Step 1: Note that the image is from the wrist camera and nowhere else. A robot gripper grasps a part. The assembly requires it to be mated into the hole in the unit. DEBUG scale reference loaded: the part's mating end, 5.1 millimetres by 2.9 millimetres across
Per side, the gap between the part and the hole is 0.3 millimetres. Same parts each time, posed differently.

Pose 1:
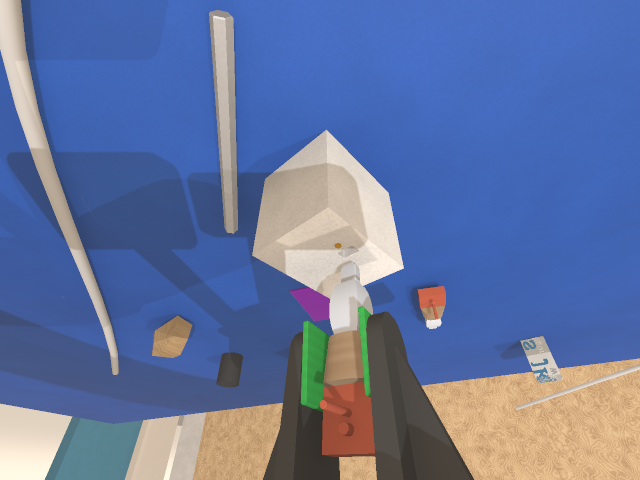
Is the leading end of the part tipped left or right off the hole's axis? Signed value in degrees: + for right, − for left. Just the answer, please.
+2
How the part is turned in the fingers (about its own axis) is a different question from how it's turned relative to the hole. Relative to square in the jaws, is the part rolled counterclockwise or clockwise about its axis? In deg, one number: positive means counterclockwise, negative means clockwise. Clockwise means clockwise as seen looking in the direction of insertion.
+6
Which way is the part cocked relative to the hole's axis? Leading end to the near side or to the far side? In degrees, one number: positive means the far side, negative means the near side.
0
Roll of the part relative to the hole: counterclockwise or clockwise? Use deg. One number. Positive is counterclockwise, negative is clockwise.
-6
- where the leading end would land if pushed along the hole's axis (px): (349, 258)

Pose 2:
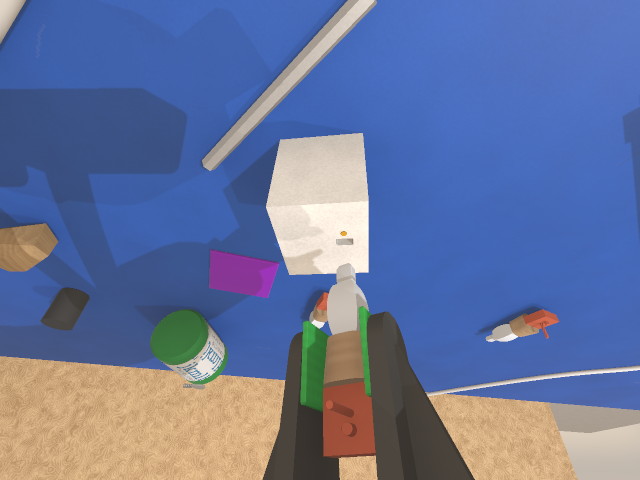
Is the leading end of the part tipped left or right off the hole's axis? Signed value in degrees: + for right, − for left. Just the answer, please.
-3
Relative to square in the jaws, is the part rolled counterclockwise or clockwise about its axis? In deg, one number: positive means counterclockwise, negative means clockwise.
0
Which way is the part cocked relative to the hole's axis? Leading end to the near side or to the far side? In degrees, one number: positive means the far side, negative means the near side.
-1
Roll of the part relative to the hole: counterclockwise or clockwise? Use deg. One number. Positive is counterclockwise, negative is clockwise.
+23
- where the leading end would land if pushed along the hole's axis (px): (344, 236)

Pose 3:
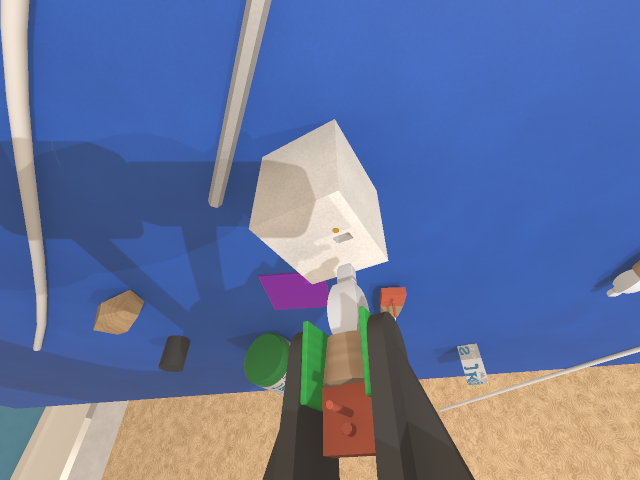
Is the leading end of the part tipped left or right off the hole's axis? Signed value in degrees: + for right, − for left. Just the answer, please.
0
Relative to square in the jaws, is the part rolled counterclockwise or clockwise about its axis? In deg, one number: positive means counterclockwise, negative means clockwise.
0
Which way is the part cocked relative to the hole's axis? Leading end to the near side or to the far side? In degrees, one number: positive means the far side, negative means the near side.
0
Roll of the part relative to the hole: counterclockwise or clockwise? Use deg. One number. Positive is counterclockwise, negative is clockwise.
0
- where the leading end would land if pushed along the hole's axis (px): (344, 244)

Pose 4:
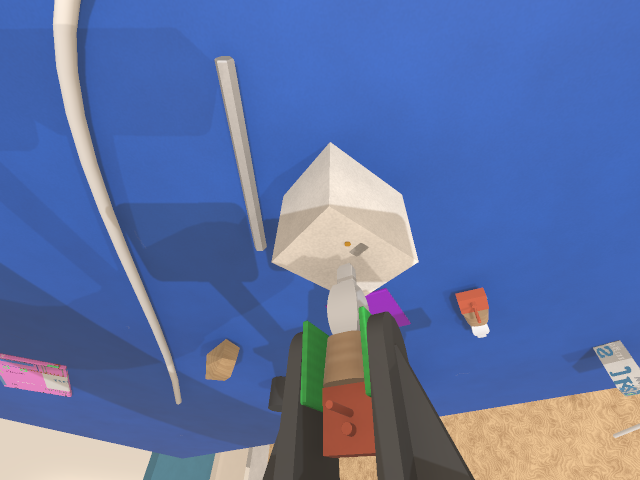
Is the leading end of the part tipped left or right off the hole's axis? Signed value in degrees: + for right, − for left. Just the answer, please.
-1
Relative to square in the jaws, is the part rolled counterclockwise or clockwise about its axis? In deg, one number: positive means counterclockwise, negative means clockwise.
0
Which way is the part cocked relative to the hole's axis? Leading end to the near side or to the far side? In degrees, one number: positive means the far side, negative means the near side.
-5
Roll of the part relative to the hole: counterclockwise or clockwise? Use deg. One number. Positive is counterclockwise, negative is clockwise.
-23
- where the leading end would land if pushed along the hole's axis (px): (345, 252)

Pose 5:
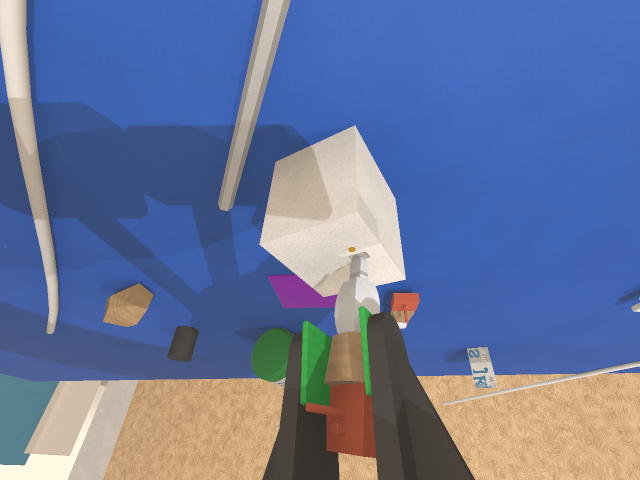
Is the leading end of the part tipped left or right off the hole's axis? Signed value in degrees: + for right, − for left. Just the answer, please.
+4
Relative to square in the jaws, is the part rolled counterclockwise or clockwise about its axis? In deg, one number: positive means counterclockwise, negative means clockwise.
+26
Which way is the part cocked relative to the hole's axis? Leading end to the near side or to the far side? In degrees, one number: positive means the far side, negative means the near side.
-3
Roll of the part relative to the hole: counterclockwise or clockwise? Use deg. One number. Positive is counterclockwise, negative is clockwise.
+26
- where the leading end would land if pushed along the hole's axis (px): (359, 259)

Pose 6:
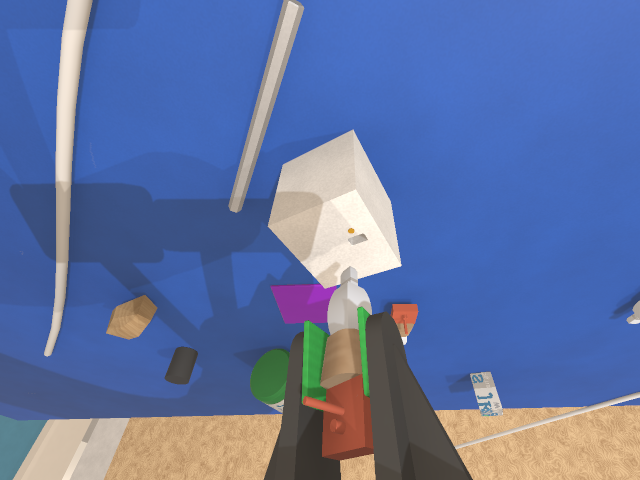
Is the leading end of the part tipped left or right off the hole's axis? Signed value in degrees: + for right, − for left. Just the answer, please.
0
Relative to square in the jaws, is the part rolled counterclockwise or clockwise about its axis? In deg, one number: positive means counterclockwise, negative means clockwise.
+24
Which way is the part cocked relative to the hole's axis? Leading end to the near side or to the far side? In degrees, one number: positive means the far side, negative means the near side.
0
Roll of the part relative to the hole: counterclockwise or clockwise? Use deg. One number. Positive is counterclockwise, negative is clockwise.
+24
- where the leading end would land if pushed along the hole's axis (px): (348, 246)

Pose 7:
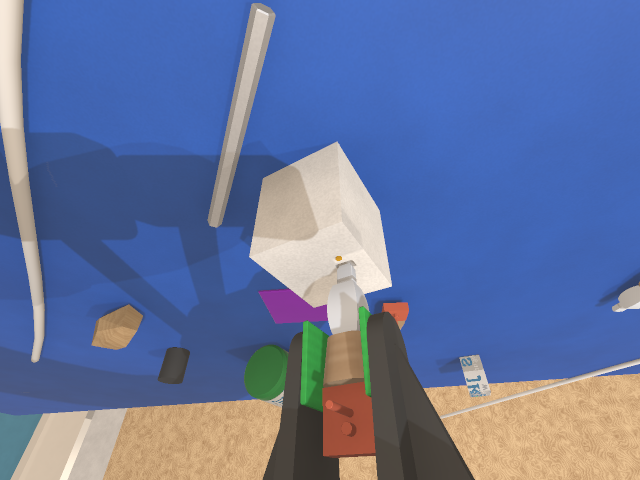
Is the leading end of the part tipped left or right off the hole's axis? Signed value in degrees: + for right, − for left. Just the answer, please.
0
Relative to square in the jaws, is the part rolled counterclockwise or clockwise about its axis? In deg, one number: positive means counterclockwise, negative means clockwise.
0
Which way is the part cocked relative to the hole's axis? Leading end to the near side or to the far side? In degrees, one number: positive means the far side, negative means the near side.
0
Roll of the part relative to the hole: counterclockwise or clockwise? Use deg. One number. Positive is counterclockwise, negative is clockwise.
0
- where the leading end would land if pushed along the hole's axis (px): (345, 265)

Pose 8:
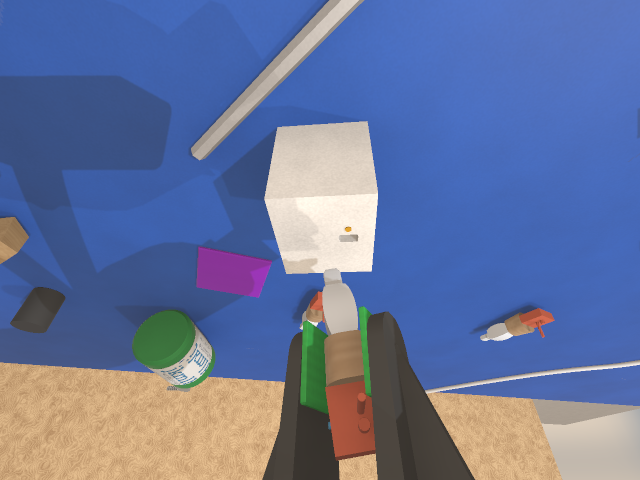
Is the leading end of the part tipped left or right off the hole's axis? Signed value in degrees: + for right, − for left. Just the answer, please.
-9
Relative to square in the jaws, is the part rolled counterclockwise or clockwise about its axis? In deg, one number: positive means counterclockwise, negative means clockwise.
-26
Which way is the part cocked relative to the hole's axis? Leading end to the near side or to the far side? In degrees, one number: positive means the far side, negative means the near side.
+3
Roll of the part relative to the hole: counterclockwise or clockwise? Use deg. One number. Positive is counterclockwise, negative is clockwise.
-1
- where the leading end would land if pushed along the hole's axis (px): (330, 250)
